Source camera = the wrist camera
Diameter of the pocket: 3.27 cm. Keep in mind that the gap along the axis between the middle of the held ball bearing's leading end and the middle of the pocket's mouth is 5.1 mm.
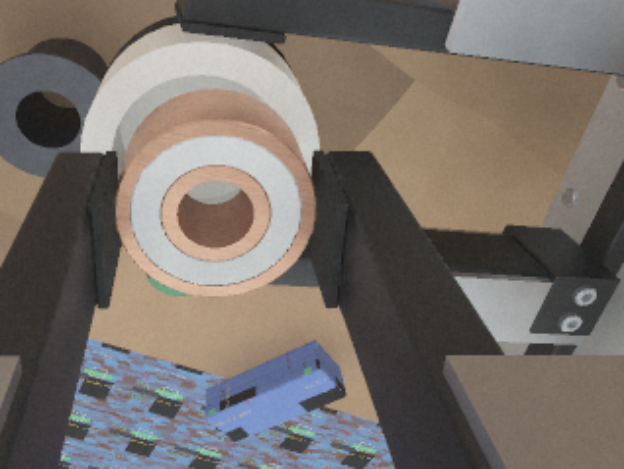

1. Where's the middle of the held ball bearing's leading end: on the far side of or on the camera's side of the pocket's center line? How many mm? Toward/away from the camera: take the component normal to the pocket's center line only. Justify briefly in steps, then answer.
Leading end at (212, 174), pocket at (199, 159)
Gap along the axis ≈ 5.1 mm
Pushed straight in, it lands at (212, 162)
Its miss has a component of 2.6 px away from the camera
Scale that way ≈ 4.87 px/mm
Offset = 2.6 / 4.87 = 0.5 mm
So: Far side, 0.5 mm
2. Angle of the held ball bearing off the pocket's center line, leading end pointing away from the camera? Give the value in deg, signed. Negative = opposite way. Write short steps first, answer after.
If it were straight, the held ball bearing would be seen about 27° from end-on
It's seen about 26° from end-on
Its tail end leans 27 - 26 = 1° towards the camera, so its leading end points away from the camera
So: +1
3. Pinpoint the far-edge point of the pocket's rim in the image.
(202, 234)
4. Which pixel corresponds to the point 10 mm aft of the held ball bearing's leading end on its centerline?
(214, 200)
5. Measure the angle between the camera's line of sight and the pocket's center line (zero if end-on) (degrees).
25 degrees
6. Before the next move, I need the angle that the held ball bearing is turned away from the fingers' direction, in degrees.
0 degrees
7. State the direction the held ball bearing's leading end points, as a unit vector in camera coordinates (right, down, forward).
[0.00, -0.42, 0.91]
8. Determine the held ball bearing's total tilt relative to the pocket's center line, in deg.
1 degree
